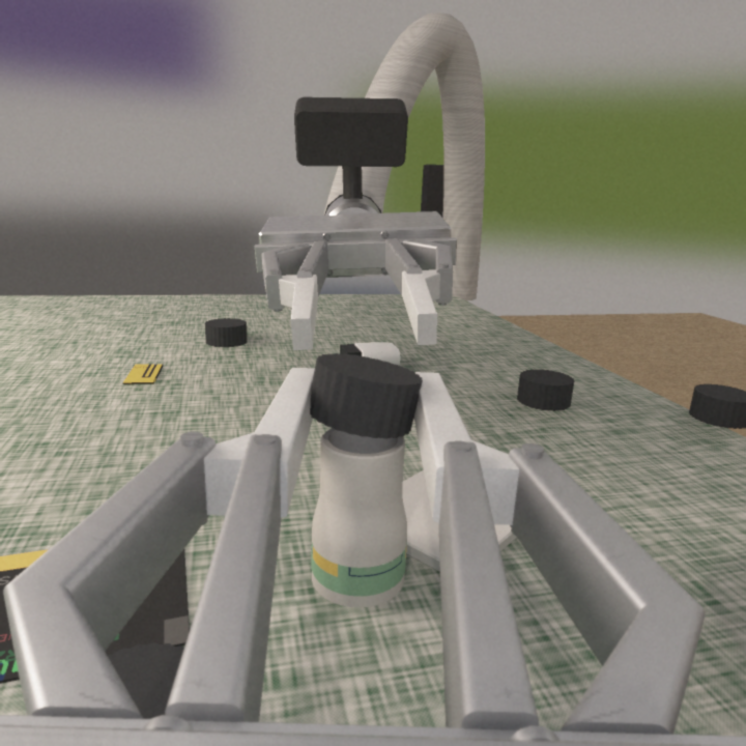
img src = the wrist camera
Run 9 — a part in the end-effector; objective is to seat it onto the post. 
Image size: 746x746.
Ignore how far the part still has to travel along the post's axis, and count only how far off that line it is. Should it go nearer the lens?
Yes
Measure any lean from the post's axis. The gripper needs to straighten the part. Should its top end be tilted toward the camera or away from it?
toward
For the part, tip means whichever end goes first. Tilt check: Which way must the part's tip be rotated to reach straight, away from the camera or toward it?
The tip must be rotated 5° away from the camera.
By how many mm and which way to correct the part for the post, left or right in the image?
1.3 mm right
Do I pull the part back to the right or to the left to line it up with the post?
right
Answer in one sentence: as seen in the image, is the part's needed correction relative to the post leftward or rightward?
Its needed correction is rightward.
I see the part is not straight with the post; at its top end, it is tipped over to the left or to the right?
It is tipped to the right.
